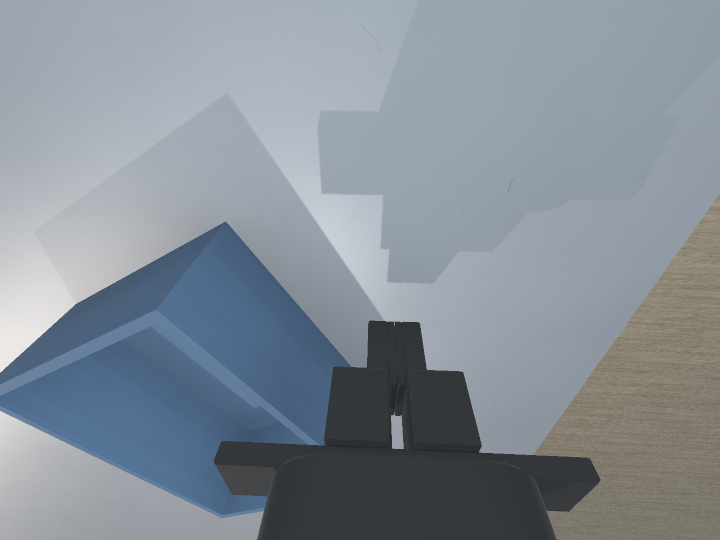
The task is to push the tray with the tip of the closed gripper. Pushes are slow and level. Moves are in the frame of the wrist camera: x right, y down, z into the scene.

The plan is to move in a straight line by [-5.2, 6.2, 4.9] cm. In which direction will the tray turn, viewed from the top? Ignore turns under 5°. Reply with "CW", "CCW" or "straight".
CW

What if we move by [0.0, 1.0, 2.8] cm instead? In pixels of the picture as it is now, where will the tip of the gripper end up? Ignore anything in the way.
[386, 346]

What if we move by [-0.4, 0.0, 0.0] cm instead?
[381, 337]

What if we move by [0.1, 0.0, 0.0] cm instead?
[396, 337]

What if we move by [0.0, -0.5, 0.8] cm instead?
[390, 322]

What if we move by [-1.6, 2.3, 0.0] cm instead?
[354, 394]

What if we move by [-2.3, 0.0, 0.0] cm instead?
[334, 337]

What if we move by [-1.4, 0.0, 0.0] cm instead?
[358, 337]
